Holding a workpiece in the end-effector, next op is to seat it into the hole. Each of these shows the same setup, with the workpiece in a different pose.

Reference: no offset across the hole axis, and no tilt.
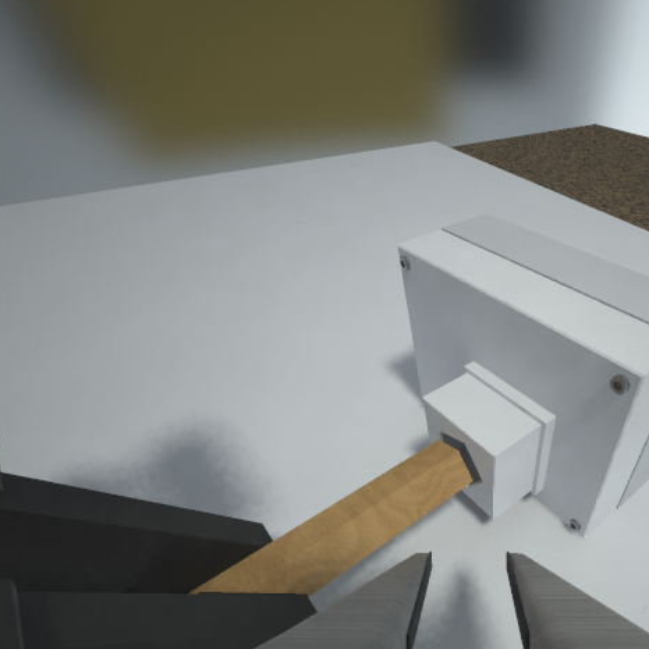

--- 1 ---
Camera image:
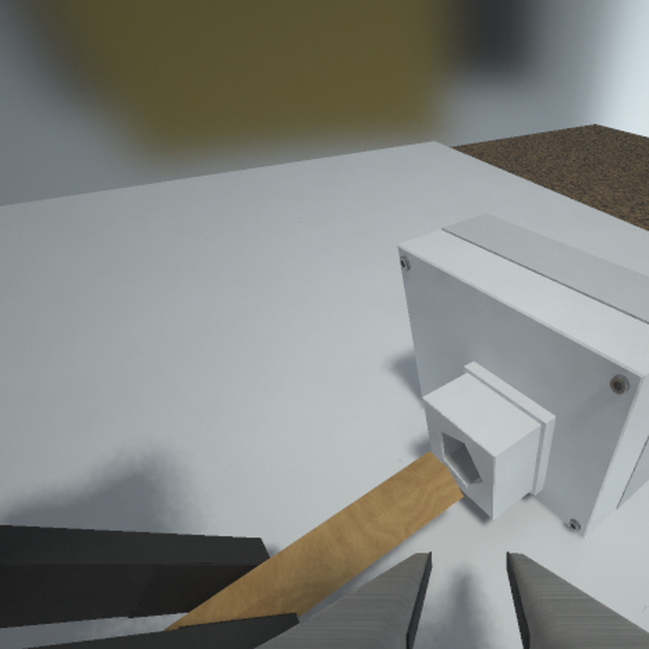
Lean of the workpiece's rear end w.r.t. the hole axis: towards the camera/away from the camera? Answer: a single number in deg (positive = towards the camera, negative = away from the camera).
-10
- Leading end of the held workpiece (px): (446, 475)
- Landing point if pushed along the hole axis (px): (462, 464)

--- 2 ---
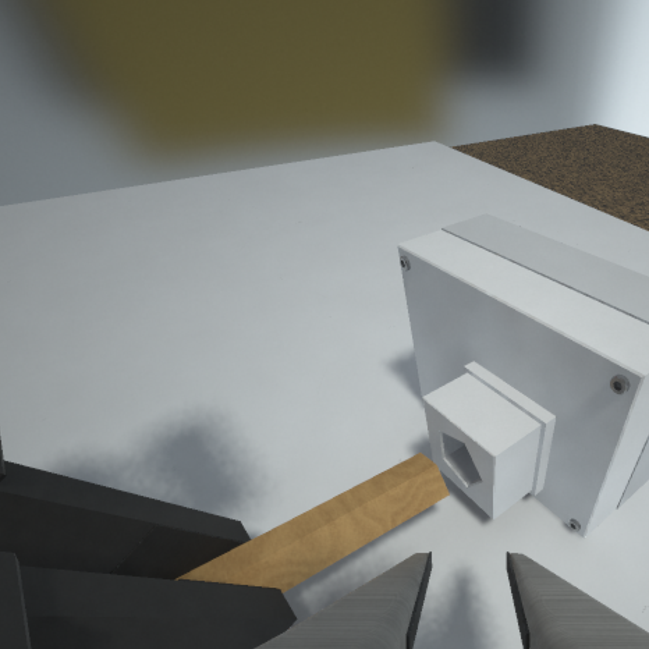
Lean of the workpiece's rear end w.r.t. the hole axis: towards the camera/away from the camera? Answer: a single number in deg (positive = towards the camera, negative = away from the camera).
-2
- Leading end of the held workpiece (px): (434, 476)
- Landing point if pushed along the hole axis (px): (451, 465)

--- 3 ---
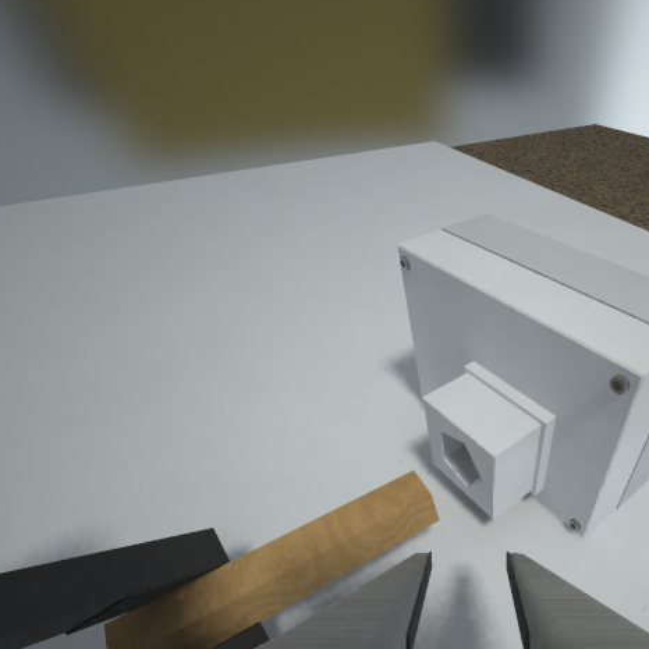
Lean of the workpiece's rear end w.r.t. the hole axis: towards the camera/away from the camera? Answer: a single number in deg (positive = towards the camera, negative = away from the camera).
-4
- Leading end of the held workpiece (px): (424, 495)
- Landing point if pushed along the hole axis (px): (459, 472)

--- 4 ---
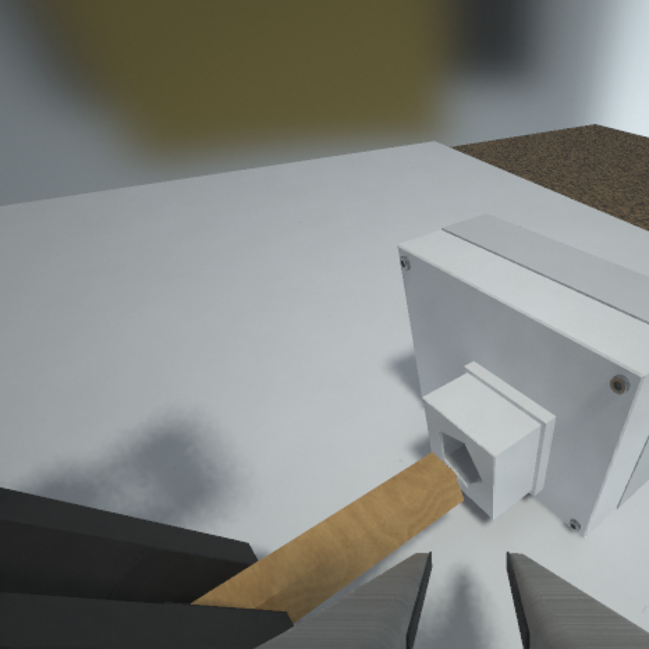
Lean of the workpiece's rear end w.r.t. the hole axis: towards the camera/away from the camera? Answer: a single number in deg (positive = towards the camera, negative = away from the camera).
0
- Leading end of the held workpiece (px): (445, 477)
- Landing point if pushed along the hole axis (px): (463, 465)

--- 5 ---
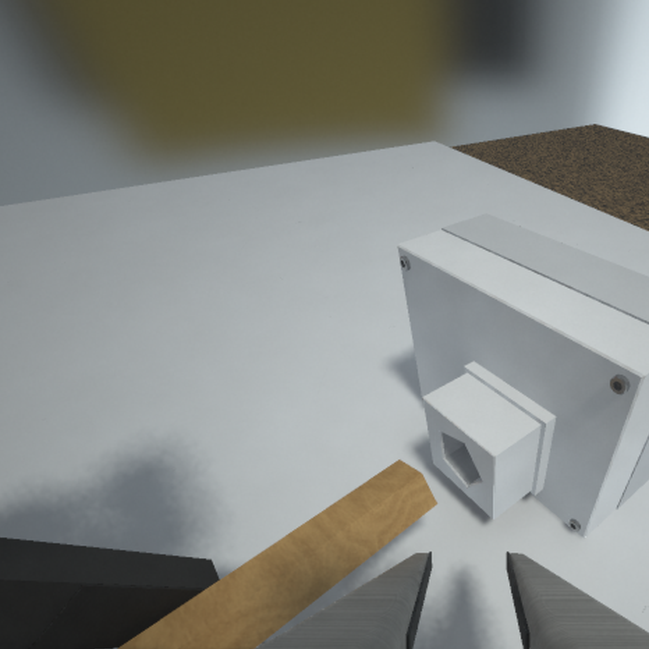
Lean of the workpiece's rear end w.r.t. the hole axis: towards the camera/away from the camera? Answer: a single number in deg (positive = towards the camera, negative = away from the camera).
+4
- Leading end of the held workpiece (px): (416, 484)
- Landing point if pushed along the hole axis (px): (458, 457)

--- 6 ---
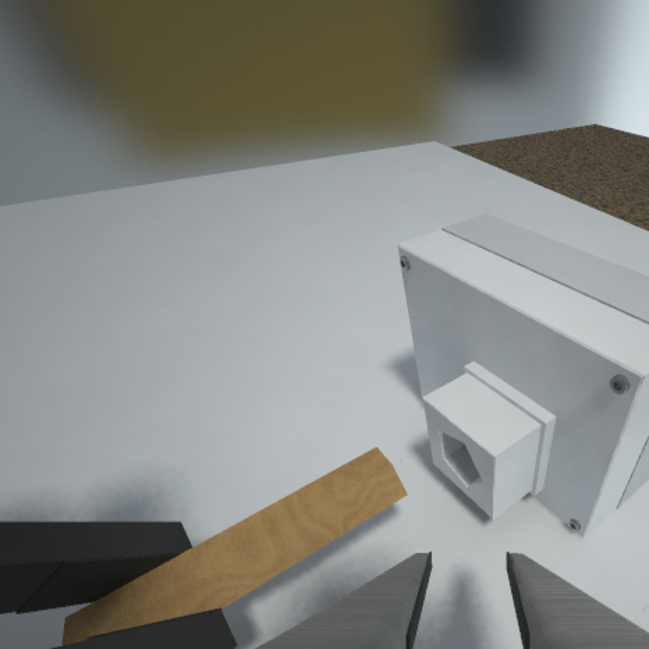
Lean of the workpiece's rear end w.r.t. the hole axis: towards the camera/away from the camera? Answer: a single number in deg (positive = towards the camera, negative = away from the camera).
-6
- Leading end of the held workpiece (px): (392, 472)
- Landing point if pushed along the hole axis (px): (441, 441)

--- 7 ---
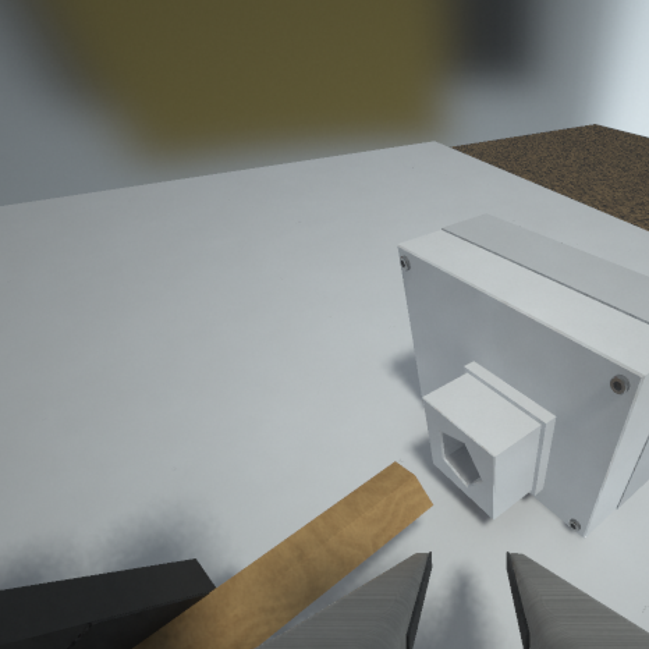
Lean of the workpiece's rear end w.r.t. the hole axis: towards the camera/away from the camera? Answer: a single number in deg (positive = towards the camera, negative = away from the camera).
-2
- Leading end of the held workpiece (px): (413, 486)
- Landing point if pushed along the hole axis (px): (458, 456)
